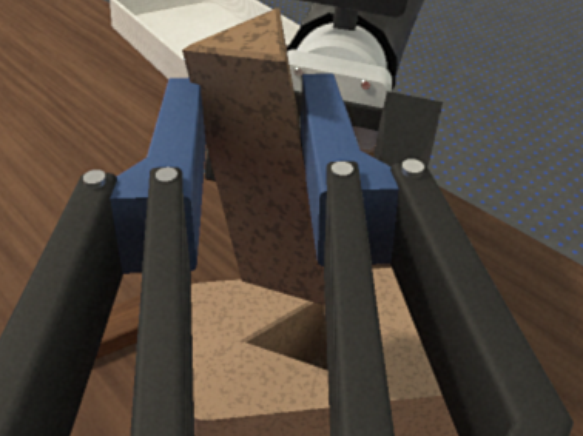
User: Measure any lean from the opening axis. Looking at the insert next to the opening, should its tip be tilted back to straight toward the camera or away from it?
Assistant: Its tip should be tilted back toward the camera.

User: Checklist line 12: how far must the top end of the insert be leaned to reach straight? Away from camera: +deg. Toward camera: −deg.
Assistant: 5°

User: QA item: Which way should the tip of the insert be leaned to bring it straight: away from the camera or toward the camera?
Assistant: The tip should be leaned 5° toward the camera.

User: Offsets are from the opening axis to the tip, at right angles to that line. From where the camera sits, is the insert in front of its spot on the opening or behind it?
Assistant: in front

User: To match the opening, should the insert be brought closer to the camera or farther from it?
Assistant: Farther

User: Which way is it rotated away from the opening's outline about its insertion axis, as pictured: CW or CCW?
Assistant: CW

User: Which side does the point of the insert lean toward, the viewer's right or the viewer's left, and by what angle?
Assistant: The viewer's right, 10°

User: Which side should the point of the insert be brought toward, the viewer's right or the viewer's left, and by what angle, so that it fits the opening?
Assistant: The viewer's left, 10°

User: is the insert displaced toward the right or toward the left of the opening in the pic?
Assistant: toward the left

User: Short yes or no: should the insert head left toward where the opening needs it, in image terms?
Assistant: No

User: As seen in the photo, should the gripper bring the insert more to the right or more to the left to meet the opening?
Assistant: It should bring it more to the right.
